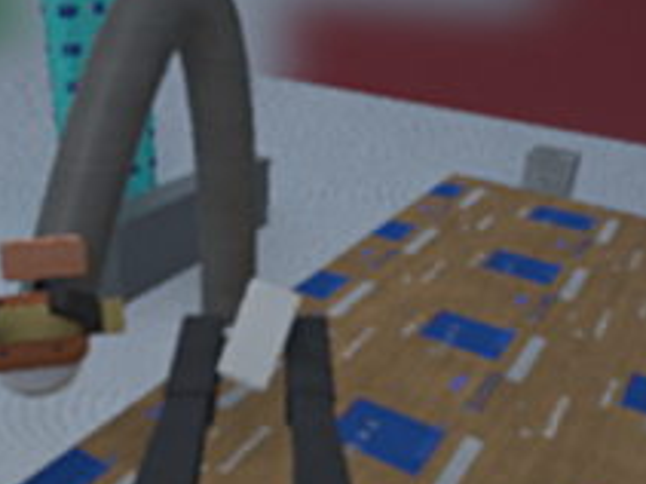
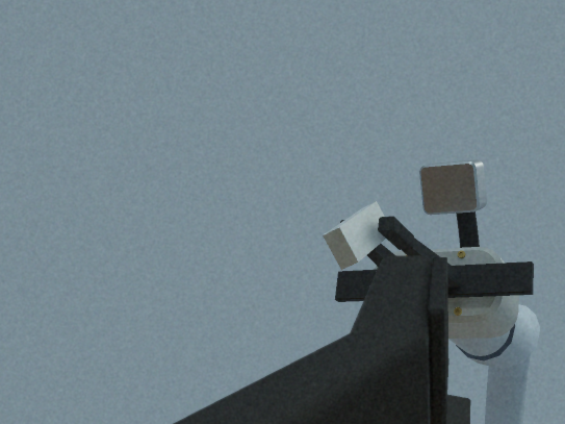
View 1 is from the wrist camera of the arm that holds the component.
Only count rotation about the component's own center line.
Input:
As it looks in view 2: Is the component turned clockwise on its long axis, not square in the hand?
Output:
no
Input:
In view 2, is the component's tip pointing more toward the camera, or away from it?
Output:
toward
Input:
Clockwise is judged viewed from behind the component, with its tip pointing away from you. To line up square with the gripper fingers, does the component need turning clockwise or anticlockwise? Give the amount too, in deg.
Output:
20° anticlockwise
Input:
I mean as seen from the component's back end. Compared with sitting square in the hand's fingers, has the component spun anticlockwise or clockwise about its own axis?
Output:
clockwise
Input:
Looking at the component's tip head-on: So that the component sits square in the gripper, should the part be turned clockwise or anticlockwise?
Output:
clockwise
